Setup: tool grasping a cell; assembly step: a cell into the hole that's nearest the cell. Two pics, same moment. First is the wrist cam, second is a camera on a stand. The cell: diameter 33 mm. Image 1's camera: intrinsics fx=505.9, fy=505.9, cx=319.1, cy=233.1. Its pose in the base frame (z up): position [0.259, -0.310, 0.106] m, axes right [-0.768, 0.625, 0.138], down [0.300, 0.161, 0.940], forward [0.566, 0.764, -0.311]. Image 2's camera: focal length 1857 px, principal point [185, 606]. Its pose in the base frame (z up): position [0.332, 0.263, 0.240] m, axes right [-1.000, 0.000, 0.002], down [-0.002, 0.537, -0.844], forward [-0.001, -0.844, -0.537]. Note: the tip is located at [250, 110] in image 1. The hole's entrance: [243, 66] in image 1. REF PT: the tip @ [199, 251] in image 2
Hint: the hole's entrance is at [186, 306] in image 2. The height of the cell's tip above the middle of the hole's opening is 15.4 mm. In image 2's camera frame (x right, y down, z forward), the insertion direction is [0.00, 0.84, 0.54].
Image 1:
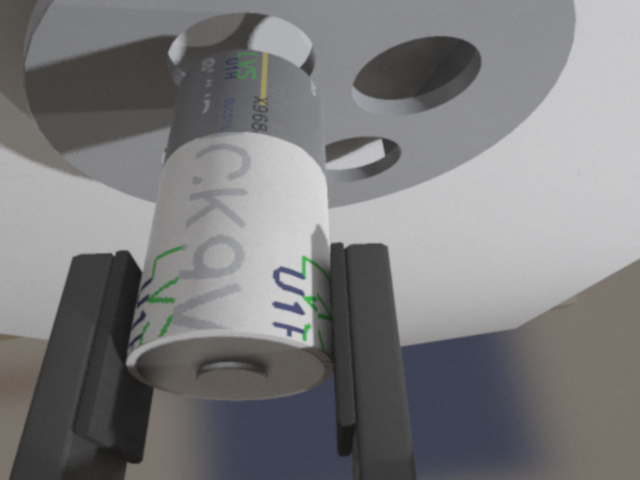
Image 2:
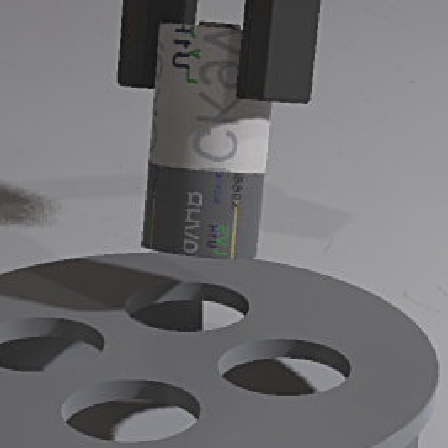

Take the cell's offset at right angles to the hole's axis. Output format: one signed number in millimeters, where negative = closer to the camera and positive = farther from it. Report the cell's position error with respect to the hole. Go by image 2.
2.8

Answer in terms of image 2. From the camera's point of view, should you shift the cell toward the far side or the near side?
The near side

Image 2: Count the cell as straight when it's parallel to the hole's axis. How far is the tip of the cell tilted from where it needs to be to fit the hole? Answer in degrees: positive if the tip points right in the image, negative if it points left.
-5.0°

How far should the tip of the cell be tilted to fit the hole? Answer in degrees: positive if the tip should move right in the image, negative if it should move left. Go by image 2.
+5.0°

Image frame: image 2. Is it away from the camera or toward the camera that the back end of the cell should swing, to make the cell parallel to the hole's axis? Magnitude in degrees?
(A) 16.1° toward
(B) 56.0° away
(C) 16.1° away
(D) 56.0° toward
A

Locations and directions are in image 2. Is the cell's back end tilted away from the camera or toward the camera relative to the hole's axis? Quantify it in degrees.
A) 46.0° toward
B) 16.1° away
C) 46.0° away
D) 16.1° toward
B
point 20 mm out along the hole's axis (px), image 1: [251, 137]
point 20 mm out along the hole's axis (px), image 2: [187, 239]
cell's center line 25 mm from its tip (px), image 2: [207, 161]
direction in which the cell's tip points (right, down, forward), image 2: [-0.09, 0.96, 0.28]
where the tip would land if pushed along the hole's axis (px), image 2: [198, 302]
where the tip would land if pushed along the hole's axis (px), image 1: [244, 54]

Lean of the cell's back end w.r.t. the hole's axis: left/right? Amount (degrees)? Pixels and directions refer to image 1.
7.1° left

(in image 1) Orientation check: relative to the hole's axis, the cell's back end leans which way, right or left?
left
